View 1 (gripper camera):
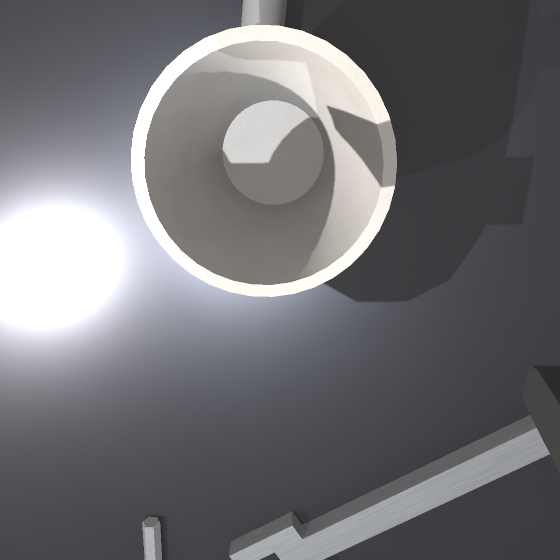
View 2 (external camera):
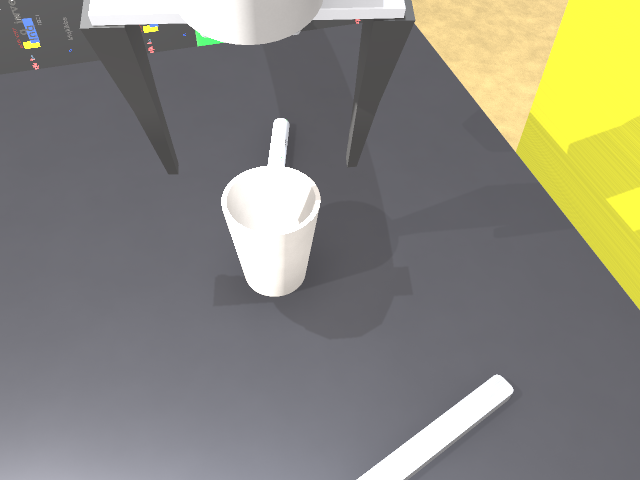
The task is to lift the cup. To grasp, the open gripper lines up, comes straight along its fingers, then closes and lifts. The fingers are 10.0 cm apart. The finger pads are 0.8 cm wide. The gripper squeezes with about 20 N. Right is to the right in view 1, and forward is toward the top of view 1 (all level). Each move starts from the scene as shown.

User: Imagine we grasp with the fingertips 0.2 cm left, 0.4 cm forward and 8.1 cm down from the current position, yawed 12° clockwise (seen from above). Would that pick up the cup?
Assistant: No.

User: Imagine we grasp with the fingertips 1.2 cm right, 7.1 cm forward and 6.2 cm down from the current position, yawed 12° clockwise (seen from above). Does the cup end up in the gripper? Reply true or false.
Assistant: false

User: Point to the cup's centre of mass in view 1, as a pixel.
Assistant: (269, 159)

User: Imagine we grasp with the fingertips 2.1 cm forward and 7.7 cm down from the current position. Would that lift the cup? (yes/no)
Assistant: yes

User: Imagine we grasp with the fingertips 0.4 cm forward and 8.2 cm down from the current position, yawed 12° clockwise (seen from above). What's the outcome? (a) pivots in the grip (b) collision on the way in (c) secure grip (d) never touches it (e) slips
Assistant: e

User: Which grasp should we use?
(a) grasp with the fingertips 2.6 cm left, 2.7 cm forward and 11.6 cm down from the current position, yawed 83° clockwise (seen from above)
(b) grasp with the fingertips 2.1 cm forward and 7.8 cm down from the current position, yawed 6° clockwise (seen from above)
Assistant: (b)

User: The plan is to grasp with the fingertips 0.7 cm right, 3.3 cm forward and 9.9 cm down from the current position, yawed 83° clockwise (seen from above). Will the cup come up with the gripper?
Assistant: Yes.

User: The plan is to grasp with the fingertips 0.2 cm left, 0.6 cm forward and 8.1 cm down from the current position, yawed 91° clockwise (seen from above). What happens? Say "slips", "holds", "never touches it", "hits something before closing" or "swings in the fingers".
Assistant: hits something before closing

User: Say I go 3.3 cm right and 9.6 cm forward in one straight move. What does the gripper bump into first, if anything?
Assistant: Nothing

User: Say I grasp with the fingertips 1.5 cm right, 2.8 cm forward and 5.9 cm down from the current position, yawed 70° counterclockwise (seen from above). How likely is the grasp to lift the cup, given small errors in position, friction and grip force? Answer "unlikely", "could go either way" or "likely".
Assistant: could go either way

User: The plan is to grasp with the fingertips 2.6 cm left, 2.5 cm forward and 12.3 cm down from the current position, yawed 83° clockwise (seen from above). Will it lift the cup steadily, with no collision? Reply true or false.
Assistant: false
